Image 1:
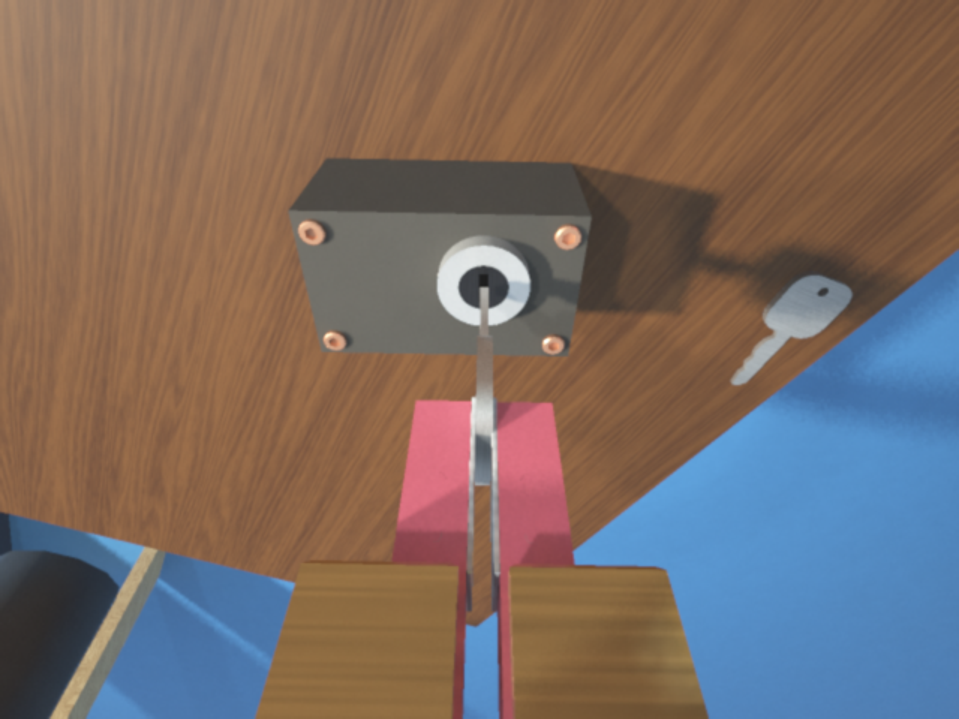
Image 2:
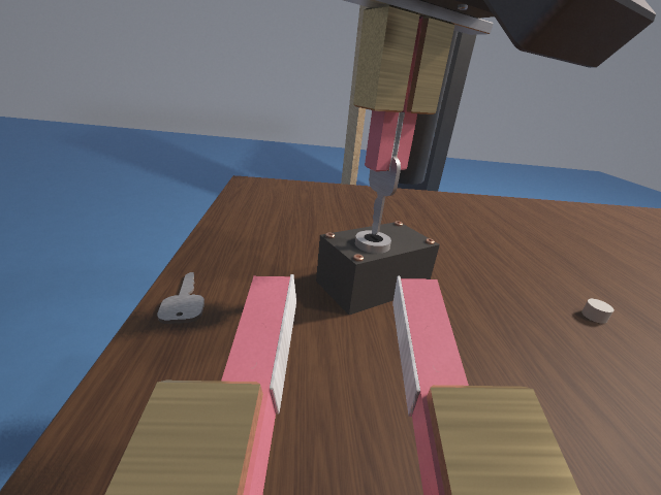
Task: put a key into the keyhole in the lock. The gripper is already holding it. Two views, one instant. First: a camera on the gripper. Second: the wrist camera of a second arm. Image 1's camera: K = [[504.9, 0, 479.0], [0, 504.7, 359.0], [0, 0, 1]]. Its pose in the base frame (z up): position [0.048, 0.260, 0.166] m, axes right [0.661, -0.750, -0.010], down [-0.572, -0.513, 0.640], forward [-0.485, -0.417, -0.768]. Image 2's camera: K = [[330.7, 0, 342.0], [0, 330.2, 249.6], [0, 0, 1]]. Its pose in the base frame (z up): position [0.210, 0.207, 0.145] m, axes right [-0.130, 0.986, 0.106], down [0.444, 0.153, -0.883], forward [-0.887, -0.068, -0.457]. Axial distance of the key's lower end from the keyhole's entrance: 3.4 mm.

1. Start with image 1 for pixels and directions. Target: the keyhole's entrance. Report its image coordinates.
(483, 288)

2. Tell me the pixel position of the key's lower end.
(484, 294)

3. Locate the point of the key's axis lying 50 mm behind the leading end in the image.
(483, 434)

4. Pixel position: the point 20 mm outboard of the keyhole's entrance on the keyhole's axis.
(483, 331)

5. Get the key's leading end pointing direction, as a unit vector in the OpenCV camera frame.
[0.01, -0.64, 0.77]

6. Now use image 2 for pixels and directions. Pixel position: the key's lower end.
(374, 233)

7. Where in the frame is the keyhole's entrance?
(373, 237)

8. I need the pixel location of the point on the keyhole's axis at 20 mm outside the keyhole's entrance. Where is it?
(377, 211)

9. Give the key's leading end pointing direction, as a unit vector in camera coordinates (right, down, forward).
[-0.10, 0.88, 0.46]

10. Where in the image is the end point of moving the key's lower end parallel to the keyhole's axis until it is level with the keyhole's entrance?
(373, 237)

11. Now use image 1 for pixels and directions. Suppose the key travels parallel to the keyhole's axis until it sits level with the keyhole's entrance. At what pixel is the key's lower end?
(484, 288)

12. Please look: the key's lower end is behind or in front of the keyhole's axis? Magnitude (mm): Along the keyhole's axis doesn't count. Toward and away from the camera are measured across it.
0.0 mm

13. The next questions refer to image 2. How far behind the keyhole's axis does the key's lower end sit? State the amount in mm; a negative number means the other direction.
-0.1

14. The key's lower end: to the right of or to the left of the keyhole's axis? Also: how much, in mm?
Left, 0.1 mm
